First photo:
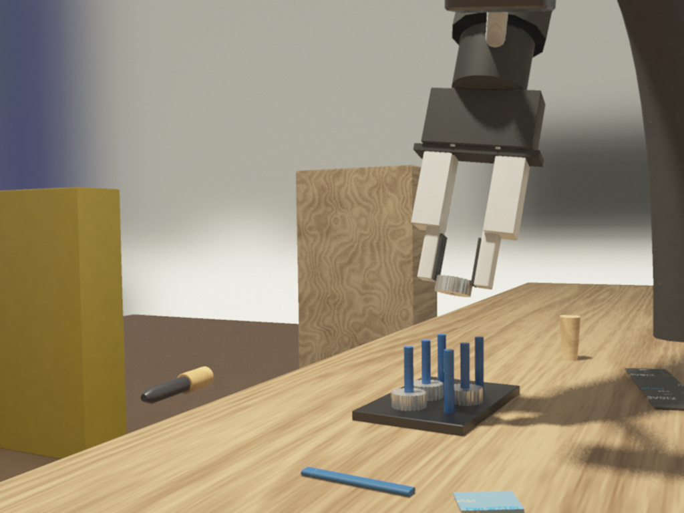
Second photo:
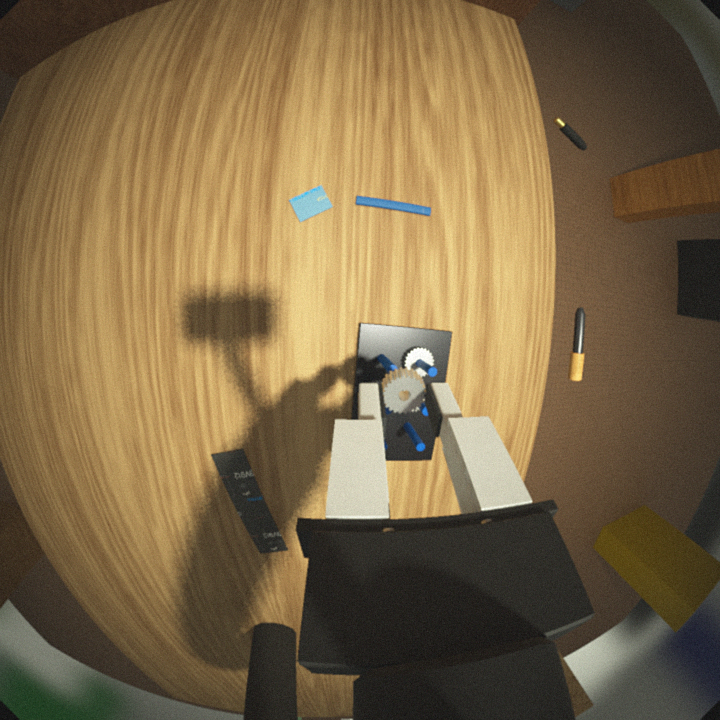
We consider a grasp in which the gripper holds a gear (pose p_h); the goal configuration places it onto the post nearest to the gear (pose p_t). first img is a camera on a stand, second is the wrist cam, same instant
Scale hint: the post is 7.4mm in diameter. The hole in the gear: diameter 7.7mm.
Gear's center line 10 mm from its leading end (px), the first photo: (455, 280)
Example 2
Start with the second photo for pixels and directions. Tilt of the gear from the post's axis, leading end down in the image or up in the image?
Up
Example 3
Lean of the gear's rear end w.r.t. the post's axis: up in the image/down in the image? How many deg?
Down, 15°
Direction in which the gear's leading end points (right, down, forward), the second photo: [0.00, -0.44, 0.90]
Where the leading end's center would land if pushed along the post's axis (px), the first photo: (453, 350)
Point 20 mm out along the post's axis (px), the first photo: (448, 322)
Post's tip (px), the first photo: (448, 350)
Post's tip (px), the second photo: (392, 369)
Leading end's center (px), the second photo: (402, 386)
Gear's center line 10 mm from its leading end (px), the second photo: (404, 394)
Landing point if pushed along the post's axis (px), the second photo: (388, 370)
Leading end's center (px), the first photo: (452, 293)
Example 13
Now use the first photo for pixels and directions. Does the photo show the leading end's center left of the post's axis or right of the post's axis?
Right
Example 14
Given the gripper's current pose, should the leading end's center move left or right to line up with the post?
Left
